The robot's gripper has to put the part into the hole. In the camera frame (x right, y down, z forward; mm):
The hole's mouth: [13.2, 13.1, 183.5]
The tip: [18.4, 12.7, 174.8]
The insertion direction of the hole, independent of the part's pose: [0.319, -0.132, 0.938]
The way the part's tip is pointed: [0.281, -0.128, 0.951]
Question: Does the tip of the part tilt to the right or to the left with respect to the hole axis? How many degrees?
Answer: Left, 2°
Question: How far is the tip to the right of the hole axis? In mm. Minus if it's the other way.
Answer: +7.7
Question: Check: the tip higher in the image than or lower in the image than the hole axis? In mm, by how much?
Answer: Higher, 1.6 mm
